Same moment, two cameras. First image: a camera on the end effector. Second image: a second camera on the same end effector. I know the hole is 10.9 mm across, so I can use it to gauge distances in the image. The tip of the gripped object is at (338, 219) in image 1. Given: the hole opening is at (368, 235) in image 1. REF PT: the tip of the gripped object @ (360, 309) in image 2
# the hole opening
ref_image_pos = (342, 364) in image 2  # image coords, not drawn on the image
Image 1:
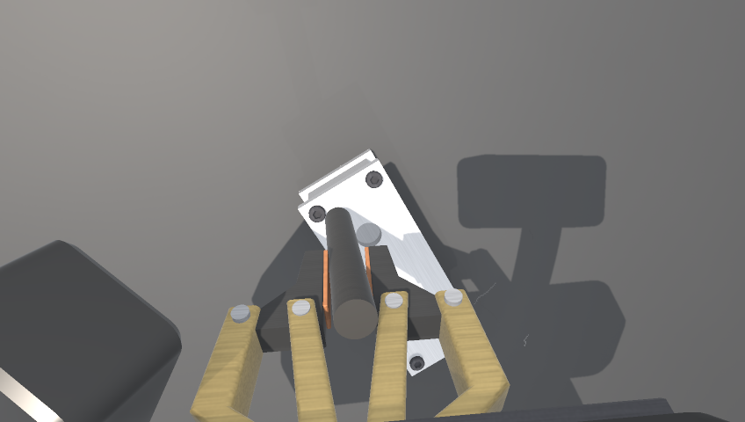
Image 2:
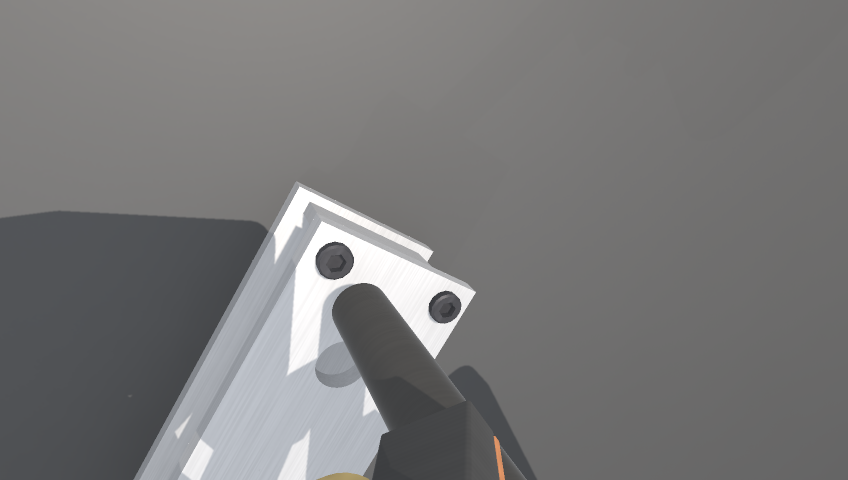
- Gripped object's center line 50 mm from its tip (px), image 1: (347, 271)
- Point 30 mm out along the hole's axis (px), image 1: (380, 264)
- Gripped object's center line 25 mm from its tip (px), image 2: (410, 389)
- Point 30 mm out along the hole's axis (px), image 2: (389, 476)
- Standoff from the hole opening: 7 mm
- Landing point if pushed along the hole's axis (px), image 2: (350, 292)
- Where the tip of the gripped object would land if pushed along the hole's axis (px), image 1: (337, 214)

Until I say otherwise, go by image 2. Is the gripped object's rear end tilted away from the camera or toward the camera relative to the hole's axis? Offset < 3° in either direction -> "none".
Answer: none

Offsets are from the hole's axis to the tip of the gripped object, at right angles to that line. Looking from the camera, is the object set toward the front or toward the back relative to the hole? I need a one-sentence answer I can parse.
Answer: It is set toward the front.

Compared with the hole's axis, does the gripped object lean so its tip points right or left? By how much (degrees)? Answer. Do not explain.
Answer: Left, 1.1°

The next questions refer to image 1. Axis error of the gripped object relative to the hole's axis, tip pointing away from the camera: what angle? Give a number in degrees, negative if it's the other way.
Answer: 1.4
